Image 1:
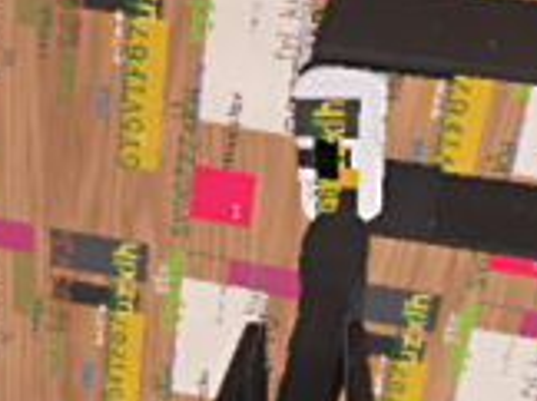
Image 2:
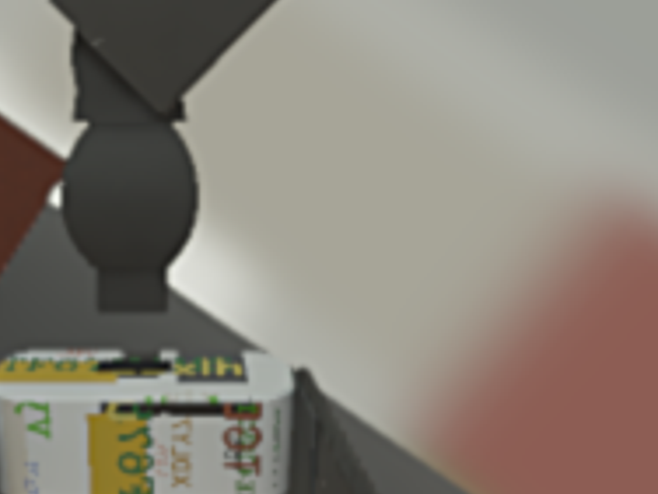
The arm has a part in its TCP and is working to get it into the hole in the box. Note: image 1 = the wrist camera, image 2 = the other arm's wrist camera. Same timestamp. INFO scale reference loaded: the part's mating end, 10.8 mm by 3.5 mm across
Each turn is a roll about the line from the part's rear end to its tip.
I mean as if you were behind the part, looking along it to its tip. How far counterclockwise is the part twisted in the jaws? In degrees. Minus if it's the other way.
0
